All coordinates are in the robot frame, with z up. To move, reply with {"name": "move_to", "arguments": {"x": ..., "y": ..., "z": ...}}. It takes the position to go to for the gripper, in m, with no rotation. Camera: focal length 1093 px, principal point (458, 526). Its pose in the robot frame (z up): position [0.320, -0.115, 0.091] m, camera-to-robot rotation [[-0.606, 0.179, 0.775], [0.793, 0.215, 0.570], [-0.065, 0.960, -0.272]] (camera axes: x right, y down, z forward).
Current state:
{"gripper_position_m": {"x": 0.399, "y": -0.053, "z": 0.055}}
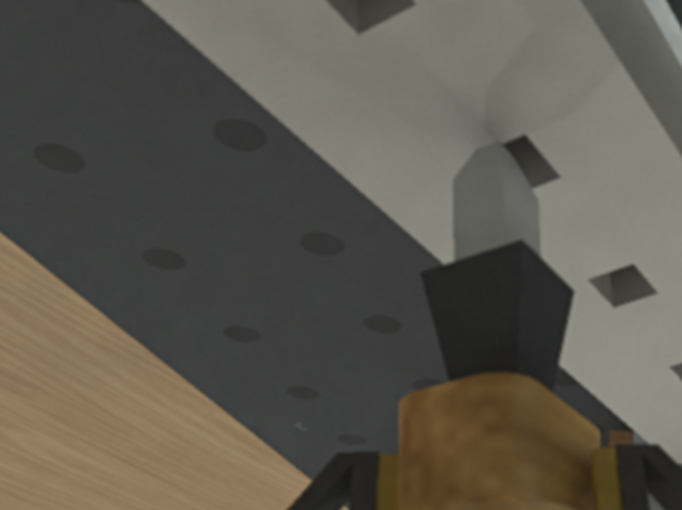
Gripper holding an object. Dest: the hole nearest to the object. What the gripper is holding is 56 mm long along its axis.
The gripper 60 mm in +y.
{"name": "move_to", "arguments": {"x": 0.399, "y": 0.007, "z": 0.055}}
